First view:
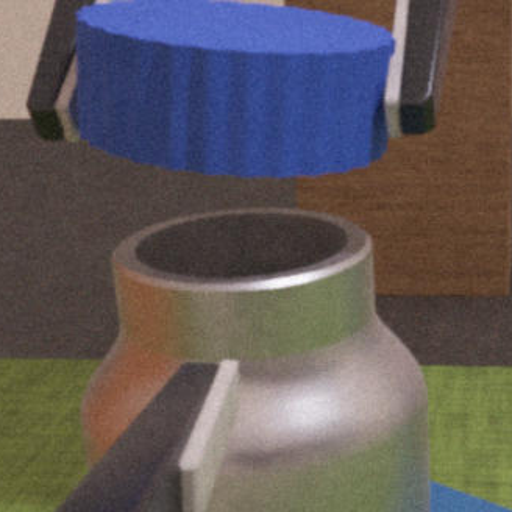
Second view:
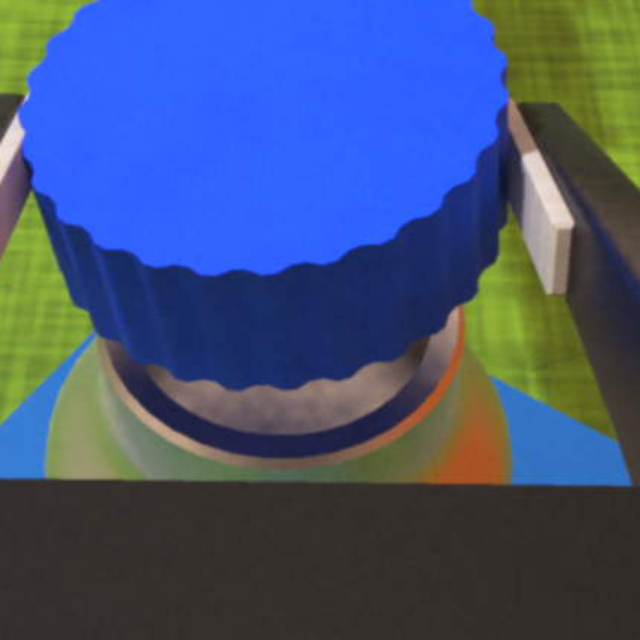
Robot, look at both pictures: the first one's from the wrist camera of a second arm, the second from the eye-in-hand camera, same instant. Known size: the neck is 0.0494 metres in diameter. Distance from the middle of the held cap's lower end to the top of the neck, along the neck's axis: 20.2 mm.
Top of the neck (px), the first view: (242, 242)
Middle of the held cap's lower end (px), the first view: (235, 136)
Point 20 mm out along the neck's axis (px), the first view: (233, 137)
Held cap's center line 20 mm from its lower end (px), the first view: (238, 23)
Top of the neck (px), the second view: (280, 308)
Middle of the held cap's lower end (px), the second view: (279, 204)
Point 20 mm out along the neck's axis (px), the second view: (282, 205)
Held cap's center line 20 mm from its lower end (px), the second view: (260, 86)
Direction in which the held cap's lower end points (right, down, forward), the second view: [0.10, 0.69, 0.71]
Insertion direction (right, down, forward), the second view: [-0.02, 0.71, 0.71]
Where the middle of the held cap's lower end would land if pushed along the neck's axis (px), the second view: (278, 308)
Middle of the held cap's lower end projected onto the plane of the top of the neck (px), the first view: (244, 242)

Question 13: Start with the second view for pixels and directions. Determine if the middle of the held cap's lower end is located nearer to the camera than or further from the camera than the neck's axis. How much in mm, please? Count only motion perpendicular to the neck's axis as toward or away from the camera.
Nearer, 0.2 mm

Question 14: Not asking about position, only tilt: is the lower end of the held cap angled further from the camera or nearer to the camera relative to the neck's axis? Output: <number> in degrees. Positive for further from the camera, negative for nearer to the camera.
+1

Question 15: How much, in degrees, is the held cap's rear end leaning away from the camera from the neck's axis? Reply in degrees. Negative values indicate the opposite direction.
-1

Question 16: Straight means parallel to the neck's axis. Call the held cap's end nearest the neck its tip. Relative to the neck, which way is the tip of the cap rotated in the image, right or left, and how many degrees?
Right, 7 degrees

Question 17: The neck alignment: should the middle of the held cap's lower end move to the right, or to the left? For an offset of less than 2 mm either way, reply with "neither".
neither

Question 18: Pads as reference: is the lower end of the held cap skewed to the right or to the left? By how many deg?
Right, 7 degrees
